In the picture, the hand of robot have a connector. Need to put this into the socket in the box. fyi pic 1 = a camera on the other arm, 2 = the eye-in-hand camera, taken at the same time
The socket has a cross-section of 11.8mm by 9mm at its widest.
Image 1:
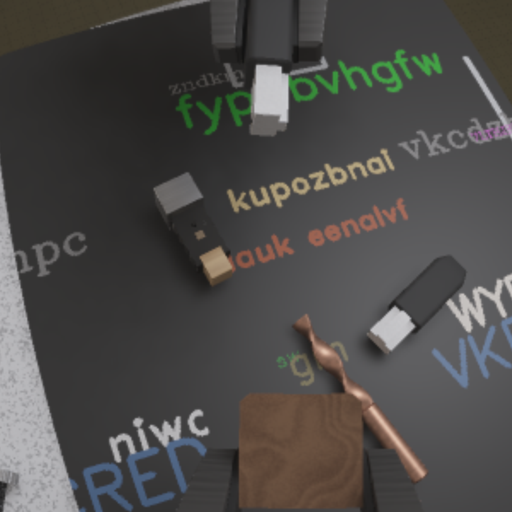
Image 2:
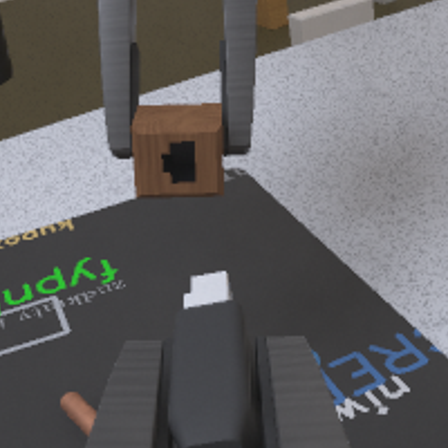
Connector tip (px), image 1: [264, 125]
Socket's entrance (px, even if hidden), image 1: [295, 395]
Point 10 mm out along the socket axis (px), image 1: [295, 350]
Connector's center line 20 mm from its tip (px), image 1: [267, 61]
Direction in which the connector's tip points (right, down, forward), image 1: [0.00, 0.97, -0.25]
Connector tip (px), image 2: [215, 299]
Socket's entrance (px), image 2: [182, 162]
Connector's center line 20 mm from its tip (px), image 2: [216, 356]
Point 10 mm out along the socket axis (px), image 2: [181, 175]
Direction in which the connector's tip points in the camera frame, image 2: [-0.02, -0.24, 0.97]
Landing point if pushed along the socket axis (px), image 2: [213, 177]
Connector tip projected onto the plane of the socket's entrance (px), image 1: [259, 396]
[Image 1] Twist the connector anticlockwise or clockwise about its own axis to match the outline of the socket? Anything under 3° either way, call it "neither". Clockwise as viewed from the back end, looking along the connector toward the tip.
Clockwise
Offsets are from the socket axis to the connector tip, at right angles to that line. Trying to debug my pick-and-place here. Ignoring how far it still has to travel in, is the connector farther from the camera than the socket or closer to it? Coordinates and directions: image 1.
Farther
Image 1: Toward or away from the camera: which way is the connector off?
Away from the camera
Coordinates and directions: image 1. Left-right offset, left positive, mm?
7.9 mm
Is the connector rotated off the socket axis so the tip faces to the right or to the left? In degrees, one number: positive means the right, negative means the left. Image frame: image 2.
0
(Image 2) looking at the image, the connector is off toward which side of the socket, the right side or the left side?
the right side
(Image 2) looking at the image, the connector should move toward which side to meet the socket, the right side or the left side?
the left side
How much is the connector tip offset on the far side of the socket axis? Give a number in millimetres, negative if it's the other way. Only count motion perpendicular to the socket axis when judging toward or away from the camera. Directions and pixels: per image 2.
4.0
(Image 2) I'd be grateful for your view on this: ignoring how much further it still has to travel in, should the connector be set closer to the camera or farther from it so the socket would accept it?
closer
